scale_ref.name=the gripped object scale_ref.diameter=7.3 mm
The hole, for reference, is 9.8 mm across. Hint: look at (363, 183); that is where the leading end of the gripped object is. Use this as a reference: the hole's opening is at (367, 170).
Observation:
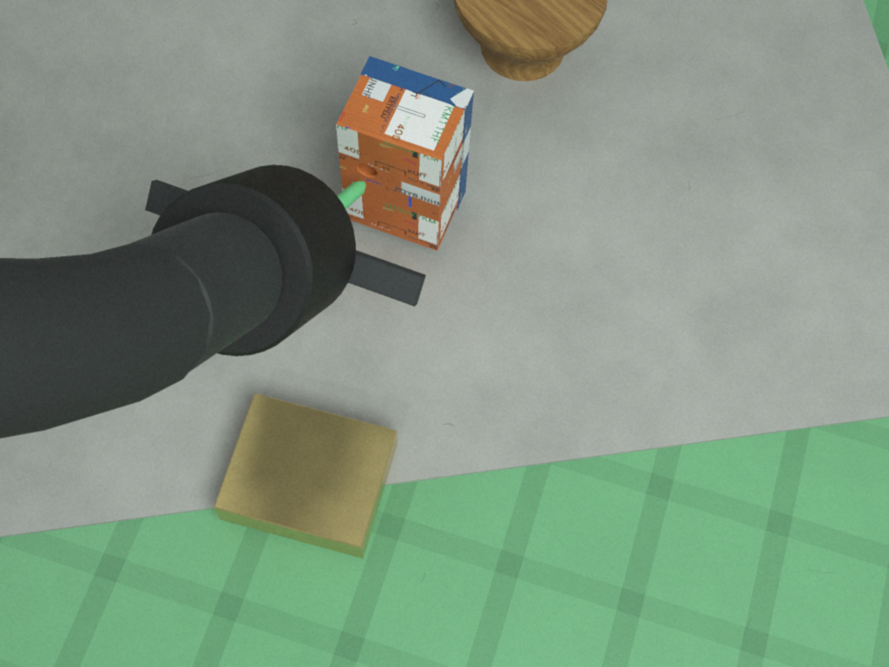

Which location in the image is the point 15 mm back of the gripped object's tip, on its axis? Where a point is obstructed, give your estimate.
(345, 199)
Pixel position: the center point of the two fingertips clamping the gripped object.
(317, 224)
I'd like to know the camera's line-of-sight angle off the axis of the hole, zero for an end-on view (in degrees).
62°
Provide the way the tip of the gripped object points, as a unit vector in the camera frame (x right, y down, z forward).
[0.51, -0.56, 0.66]
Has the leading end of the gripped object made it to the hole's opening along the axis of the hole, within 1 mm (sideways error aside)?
No
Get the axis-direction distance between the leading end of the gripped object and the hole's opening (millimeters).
7.6 mm
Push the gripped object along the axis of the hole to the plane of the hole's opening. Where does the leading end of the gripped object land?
(369, 171)
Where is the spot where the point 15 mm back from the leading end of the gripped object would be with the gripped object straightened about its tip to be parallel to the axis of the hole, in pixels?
(350, 209)
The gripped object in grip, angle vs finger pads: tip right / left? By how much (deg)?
Right, 12°
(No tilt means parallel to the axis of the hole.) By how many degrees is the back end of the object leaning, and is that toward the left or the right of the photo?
17°, toward the left.
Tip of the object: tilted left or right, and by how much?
Right by 17°
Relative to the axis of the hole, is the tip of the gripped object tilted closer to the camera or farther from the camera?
Farther
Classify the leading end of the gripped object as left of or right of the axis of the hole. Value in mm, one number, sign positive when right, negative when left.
1.0
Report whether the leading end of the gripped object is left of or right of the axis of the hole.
Right
